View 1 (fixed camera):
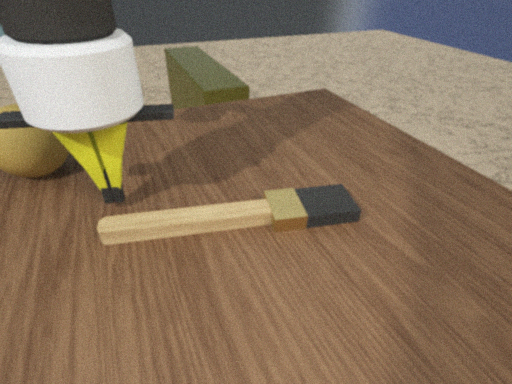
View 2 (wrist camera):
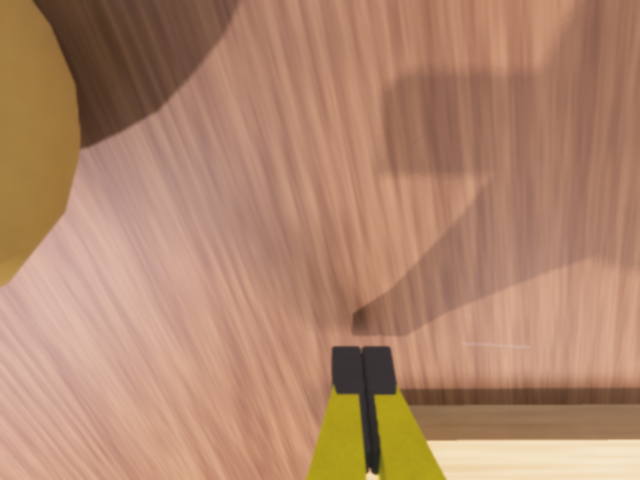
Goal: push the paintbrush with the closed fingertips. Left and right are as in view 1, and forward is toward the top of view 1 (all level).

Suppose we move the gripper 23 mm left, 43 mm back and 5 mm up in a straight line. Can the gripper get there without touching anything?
Yes.
